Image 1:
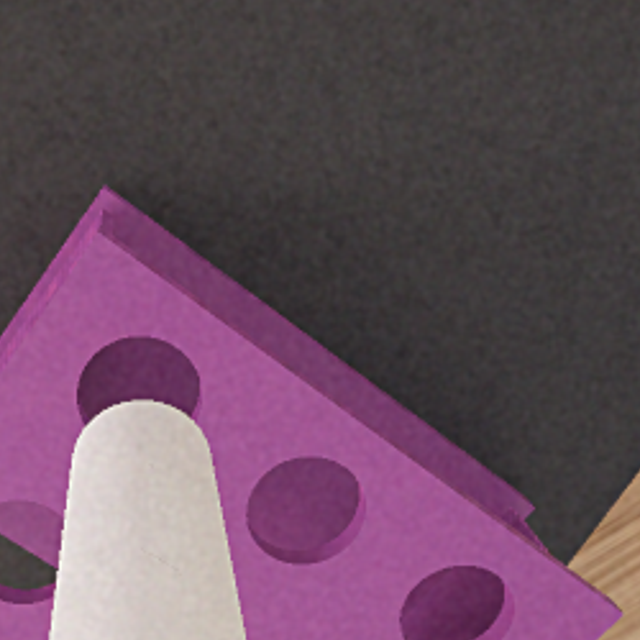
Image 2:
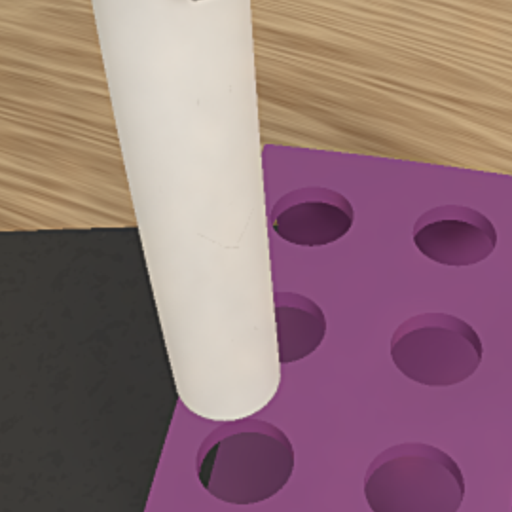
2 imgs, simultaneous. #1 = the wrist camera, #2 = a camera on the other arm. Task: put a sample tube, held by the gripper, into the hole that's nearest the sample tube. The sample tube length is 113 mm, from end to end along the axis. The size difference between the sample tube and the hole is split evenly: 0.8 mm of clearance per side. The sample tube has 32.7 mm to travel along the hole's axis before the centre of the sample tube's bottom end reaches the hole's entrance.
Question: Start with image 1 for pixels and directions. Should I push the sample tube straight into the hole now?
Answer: Yes. It's lined up and straight, so push it straight in.
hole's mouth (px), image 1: [139, 397]
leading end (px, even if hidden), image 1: [141, 464]
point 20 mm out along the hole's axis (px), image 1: [140, 437]
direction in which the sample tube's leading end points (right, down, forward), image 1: [0.00, -0.42, 0.91]
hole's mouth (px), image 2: [244, 460]
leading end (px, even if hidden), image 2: [228, 378]
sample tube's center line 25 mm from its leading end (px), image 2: [214, 299]
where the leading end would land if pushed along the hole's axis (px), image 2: [242, 461]
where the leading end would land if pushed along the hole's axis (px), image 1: [139, 394]
